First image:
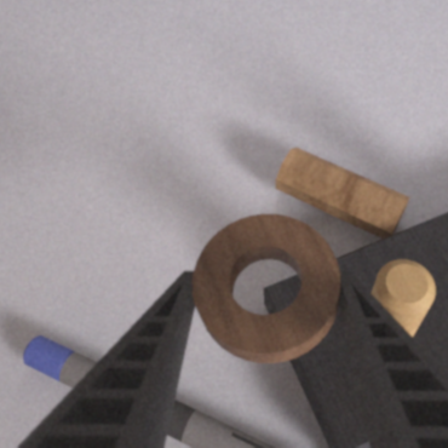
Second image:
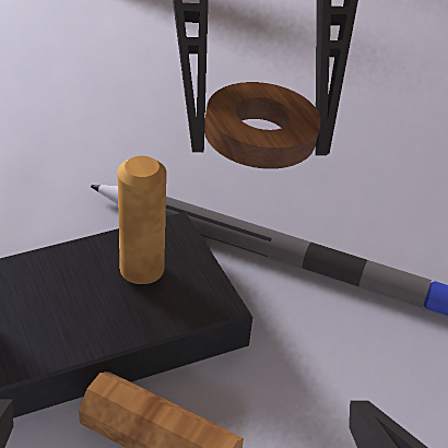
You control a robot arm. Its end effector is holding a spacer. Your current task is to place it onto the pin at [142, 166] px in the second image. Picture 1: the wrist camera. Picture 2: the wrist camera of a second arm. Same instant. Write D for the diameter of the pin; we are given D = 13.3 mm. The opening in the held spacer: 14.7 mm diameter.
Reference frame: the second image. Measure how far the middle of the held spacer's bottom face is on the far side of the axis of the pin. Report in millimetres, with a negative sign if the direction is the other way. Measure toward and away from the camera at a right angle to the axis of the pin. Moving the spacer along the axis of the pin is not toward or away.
+6
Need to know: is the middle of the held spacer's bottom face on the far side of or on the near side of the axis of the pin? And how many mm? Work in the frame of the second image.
far side, 6 mm
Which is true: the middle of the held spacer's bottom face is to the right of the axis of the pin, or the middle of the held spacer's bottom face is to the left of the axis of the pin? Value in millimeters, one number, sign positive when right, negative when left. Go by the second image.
+31
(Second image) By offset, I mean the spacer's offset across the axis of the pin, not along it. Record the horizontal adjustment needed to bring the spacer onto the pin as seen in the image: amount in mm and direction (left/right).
31 mm left
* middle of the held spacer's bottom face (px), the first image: (268, 291)
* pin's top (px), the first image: (407, 283)
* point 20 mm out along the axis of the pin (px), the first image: (424, 243)
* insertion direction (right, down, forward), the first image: [0.03, 0.55, 0.83]
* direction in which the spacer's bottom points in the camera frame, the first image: [0.09, 0.55, 0.83]
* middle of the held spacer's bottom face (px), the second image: (259, 134)
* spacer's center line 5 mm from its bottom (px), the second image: (262, 119)
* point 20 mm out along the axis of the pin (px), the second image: (141, 102)
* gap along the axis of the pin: 8 mm
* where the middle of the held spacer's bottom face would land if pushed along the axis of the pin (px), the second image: (256, 158)
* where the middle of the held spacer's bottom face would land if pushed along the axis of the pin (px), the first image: (268, 305)
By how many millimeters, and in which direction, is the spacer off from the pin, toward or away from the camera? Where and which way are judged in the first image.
13 mm toward the camera
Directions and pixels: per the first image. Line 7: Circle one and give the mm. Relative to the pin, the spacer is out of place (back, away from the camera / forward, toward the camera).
Forward, toward the camera, 13 mm
